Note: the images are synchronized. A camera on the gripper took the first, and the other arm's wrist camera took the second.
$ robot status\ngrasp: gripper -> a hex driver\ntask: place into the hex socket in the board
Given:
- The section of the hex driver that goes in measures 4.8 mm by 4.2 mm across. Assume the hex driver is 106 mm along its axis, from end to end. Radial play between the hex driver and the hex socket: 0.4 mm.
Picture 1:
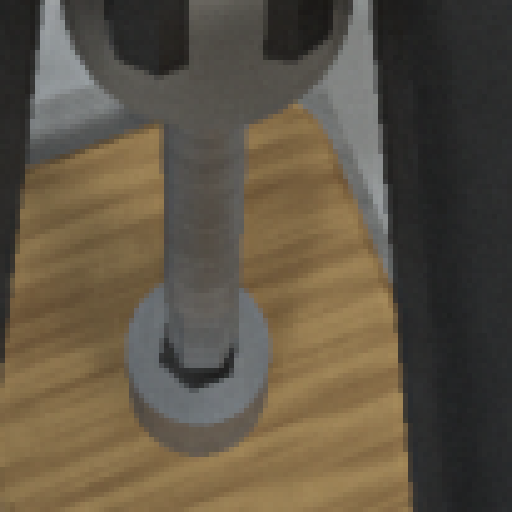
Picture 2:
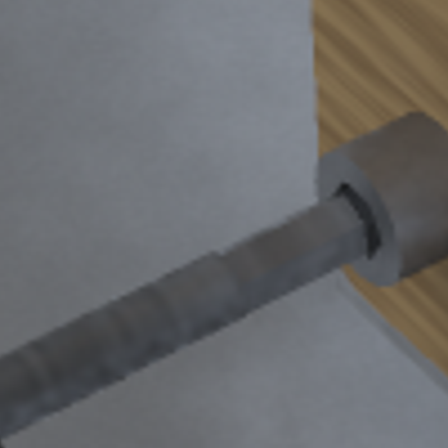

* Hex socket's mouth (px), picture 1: (198,347)
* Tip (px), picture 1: (201,337)
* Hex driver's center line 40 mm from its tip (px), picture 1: (205,78)
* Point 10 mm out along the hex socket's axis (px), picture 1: (199,292)
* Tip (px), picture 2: (352,223)
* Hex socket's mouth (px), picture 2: (357,220)
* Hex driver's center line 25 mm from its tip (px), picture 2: (30,382)
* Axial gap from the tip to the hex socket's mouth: 0.2 mm
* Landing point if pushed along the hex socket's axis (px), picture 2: (353,222)
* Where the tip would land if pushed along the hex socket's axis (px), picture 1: (201,338)
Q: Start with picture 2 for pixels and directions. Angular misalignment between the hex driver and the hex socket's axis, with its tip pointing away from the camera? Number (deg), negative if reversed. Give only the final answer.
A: 0
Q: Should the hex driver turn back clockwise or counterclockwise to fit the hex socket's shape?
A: counterclockwise
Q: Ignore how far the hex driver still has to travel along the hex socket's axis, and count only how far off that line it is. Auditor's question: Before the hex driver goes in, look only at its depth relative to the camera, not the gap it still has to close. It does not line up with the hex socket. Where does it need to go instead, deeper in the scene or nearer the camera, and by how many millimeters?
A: Nearer the camera, 0.6 mm
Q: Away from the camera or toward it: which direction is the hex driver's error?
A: Away from the camera.
